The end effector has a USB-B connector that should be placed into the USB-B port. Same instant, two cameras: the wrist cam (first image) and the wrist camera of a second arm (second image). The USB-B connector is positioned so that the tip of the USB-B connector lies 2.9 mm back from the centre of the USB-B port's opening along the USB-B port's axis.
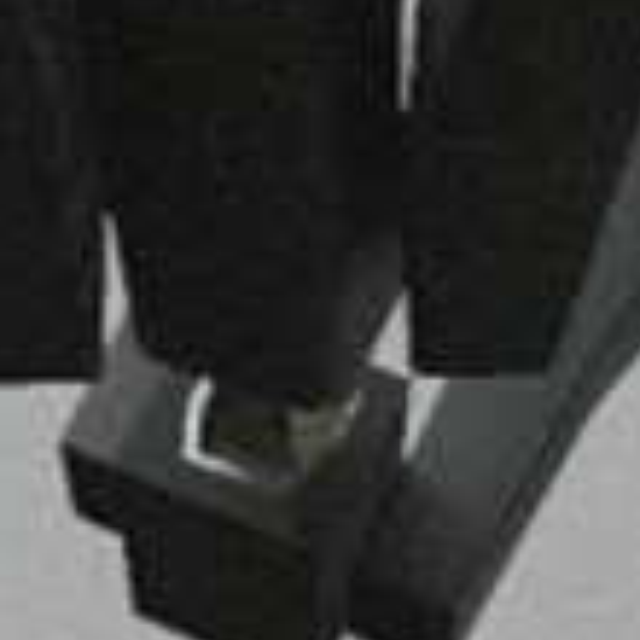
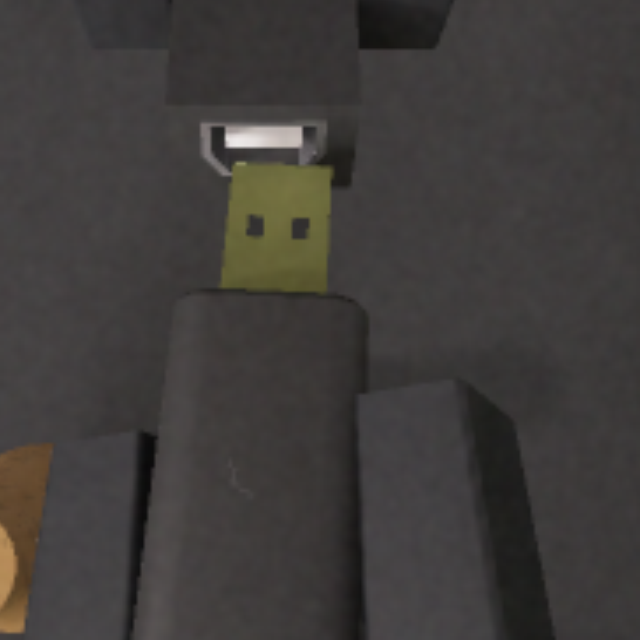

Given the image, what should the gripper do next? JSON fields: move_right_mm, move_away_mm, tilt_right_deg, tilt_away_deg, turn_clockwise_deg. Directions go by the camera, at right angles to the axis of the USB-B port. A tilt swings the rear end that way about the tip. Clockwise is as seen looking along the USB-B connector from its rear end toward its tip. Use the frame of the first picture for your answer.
{"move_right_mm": -1.1, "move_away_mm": 1.4, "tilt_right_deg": 3, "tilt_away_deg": -3, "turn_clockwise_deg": 2}
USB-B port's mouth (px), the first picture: (263, 421)
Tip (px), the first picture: (280, 417)
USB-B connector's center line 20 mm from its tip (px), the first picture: (262, 227)
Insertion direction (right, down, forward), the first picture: [-0.01, 0.56, 0.83]
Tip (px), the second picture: (283, 184)
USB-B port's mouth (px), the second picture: (263, 149)
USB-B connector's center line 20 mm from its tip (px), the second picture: (265, 427)
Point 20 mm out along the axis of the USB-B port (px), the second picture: (262, 388)
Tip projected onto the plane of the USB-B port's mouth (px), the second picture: (283, 153)
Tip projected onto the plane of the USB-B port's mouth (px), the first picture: (280, 439)
